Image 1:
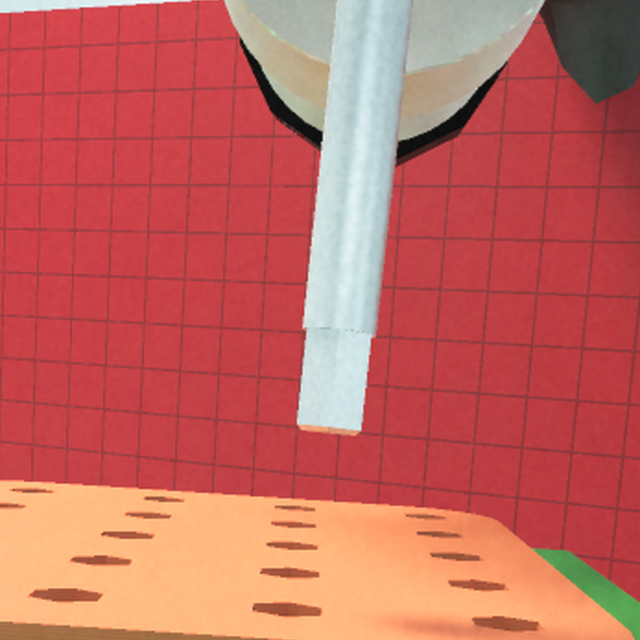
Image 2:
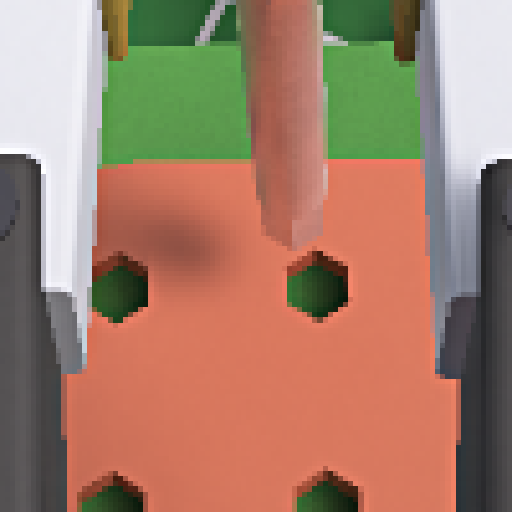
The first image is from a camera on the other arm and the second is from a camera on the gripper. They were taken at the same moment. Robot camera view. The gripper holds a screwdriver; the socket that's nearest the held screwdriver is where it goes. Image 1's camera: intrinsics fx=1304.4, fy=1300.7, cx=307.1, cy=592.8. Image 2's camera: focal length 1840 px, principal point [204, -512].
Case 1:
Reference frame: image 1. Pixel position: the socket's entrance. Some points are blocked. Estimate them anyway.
[287, 609]
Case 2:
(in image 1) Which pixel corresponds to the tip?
[328, 432]
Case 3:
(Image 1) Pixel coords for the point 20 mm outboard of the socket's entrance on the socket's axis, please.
[300, 414]
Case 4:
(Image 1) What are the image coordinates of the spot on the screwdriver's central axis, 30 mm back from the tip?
[361, 128]
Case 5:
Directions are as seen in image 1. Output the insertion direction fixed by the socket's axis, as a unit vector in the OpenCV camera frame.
[-0.07, 0.98, 0.18]
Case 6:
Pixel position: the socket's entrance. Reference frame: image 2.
[317, 285]
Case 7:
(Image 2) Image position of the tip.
[293, 217]
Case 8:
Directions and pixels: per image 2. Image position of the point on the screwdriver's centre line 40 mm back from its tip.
[282, 65]
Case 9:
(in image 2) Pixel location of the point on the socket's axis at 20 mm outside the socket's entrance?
[321, 209]
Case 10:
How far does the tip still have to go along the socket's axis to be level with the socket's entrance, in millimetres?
18 mm
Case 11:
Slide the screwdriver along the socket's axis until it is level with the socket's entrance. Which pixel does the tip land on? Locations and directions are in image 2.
[291, 286]
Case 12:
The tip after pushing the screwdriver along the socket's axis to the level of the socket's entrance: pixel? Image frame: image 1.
[316, 611]
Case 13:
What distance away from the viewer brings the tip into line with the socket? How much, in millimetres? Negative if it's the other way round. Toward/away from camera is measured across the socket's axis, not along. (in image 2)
0
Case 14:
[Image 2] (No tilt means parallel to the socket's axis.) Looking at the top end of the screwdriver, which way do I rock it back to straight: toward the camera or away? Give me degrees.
Away from the camera, 5°
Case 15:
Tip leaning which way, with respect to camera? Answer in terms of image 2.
Away from the camera.
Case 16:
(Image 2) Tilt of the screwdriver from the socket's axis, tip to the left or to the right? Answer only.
right
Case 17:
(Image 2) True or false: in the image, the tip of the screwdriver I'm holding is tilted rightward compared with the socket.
True
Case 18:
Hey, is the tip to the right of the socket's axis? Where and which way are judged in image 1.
yes
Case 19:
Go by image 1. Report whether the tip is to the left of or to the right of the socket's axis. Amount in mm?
right, 3 mm
